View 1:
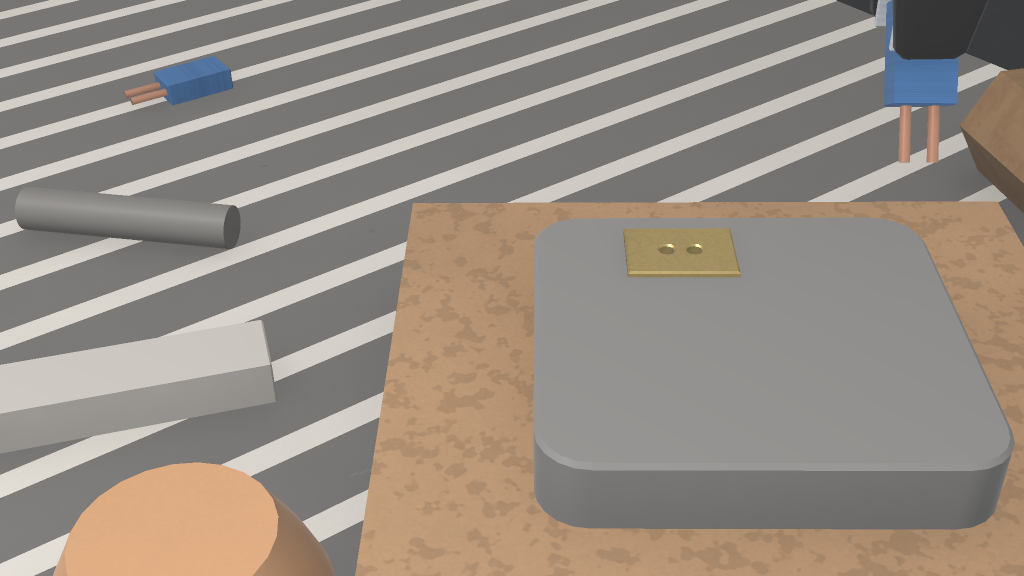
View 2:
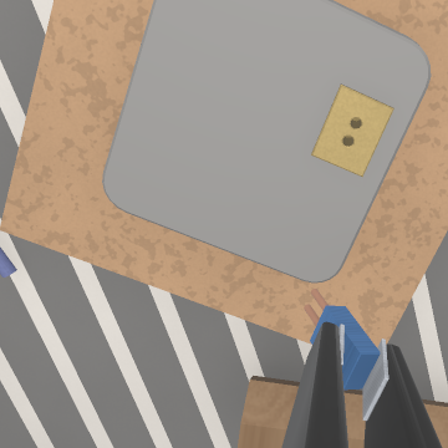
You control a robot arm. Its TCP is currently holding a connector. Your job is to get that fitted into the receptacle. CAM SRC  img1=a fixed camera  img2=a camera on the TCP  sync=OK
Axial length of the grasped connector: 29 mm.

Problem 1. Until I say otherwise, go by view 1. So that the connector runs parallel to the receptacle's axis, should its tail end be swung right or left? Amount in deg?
Right, 7°

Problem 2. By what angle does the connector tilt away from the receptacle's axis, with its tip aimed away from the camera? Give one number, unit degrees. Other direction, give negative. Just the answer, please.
-30

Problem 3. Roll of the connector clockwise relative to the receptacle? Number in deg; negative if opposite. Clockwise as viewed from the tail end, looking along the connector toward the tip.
-1

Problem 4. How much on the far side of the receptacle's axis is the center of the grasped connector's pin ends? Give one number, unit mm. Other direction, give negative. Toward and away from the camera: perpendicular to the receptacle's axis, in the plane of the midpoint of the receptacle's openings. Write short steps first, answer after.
View 1: tip at [918, 162], receptacle at [680, 249]
View 2: tip at [310, 299], receptacle at [352, 132]
Let g be the gap along the axis, d the offset away from view 1's camera, and s the offset to the right in view 1
s ≈ 39.5 mm
In view 1 it looks 18.6 mm out along the axis: 0.84 g + 0.55 d - 0.06 s = 18.6
In view 2 it looks -9.8 mm across the axis (right is positive): 0.81 d - 0.58 s = -9.8
Solving: g = 14.4 mm, d = 16.2 mm
Answer: +16.2
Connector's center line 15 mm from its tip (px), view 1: [920, 78]
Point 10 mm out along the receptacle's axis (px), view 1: [684, 202]
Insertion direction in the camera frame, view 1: [0.01, 0.82, 0.58]
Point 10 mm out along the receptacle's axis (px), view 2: [351, 141]
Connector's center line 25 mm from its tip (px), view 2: [354, 361]
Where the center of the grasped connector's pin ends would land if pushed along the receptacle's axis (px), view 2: [314, 276]
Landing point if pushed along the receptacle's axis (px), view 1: [904, 229]

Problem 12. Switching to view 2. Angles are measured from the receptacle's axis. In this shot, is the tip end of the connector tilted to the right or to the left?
It's tilted to the left.

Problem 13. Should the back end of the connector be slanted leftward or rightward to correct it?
It should be slanted leftward.

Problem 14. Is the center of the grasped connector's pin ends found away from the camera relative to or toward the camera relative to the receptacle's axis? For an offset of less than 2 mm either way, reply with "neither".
Away

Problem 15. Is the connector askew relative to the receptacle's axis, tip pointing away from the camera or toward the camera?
Toward

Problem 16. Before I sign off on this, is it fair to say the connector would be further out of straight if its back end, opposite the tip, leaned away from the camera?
Yes
